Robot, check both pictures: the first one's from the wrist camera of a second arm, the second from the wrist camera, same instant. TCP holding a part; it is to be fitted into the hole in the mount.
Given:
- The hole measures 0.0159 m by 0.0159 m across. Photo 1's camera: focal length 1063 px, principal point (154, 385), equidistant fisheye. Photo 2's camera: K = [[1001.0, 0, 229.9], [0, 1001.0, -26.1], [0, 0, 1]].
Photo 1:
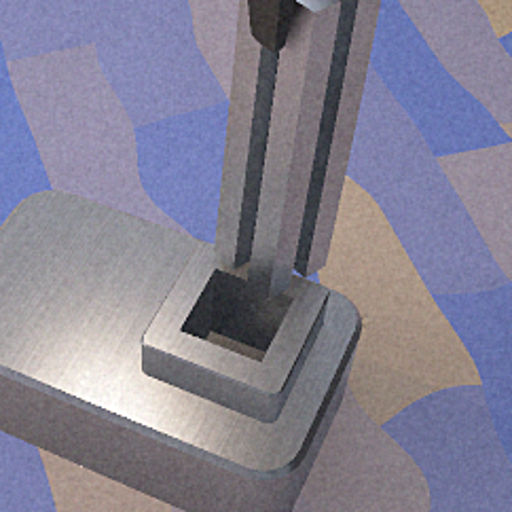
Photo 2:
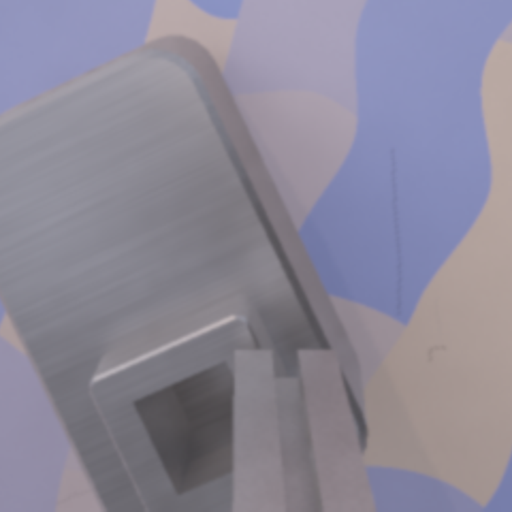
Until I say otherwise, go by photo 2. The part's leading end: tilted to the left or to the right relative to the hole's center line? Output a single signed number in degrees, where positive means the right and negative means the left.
-4
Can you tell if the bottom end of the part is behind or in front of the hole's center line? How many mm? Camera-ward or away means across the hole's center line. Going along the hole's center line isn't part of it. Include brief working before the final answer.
Photo 2: leading end at (284, 399), hole at (201, 428)
Photo 1: leading end at (269, 259), hole at (237, 314)
Let g be the gap along the axis, d the offset away from photo 2's camera, and s the offset to the right in photo 2
s ≈ 11.8 mm
In photo 2 it looks -6.7 mm out along the axis: 0.46 g + 0.89 d - 0.07 s = -6.7
In photo 1 it looks 10.9 mm out along the axis: 0.6 g - 0.63 d + 0.49 s = 10.9
Solving: g = 1.0 mm, d = -7.1 mm
Answer: 7.1 mm in front
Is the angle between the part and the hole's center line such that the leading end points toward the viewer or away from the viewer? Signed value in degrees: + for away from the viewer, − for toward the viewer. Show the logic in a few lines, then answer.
If it were straight, the part would be seen about 25° from end-on
It's seen about 23° from end-on
Its back end leans 25 - 23 = 2° toward the viewer, so its leading end points away from the viewer
Answer: +2
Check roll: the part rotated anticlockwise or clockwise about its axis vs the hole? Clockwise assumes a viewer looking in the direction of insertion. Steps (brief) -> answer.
Across its leading end, its midline runs from (234, 399) to (335, 399)
Matched to the hole, that would run from (239, 421) to (330, 377)
So it's rolled about 26° clockwise
Answer: Clockwise
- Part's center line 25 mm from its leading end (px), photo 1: (286, 158)
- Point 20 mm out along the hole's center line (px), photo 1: (245, 242)
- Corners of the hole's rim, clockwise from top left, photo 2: (132, 401), (225, 360), (271, 455), (177, 495)
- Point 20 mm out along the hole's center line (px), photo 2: (185, 502)
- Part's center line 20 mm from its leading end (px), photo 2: (292, 464)
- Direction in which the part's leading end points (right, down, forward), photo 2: [0.01, 0.00, 1.00]
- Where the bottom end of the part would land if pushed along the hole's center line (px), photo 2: (285, 396)
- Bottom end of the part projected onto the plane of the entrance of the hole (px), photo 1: (269, 262)
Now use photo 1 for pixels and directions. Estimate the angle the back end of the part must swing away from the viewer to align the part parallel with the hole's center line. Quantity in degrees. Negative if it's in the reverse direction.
-5
